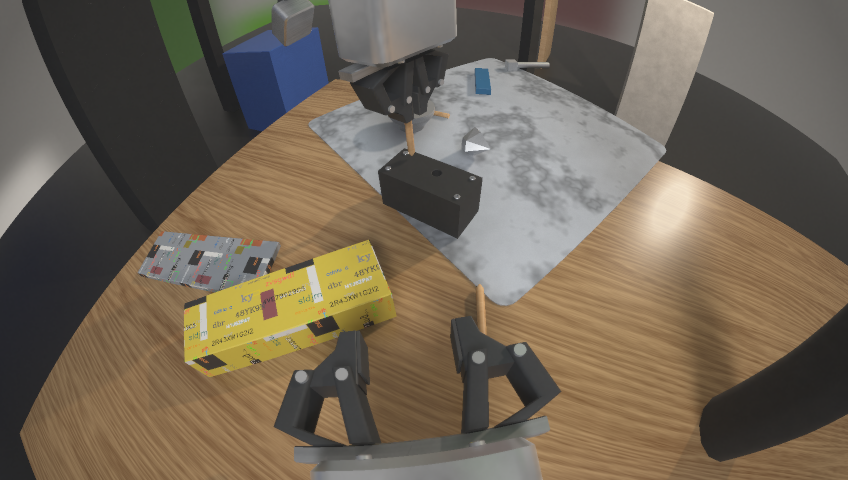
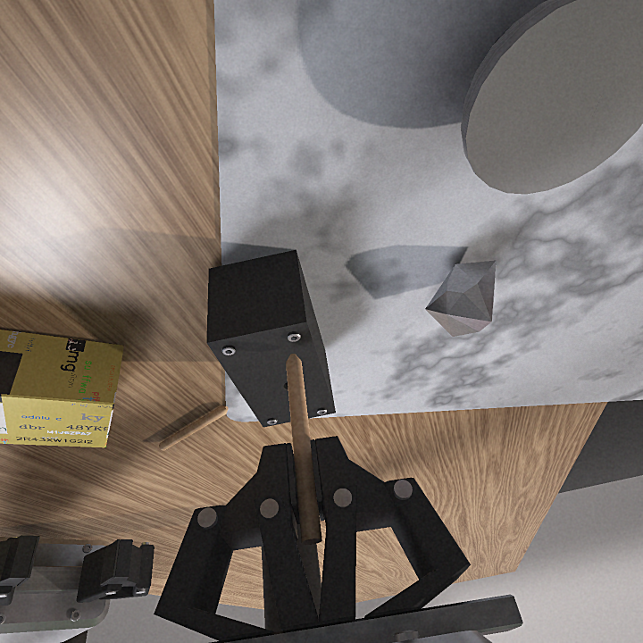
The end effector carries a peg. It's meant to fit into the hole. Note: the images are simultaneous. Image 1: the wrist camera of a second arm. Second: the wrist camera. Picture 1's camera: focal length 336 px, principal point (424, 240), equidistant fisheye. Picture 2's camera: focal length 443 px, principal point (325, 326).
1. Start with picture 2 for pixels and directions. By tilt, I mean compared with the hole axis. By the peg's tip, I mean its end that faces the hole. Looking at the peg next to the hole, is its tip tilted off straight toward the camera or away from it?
Its tip is tilted off away from the camera.

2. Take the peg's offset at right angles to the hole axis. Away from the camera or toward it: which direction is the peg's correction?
Away from the camera.
